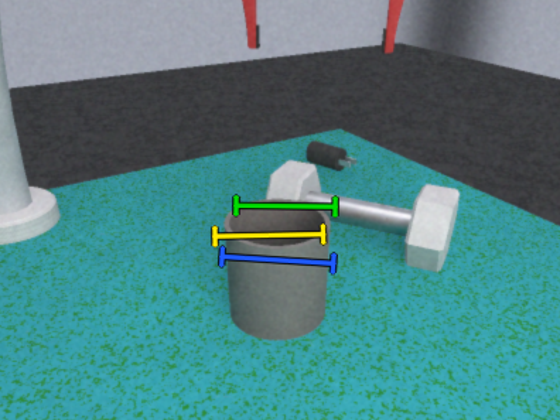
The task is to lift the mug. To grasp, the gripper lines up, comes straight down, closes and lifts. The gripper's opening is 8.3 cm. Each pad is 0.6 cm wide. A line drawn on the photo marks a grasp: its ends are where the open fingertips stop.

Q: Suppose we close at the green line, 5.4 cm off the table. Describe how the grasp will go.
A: The fingers miss it, and close on air.
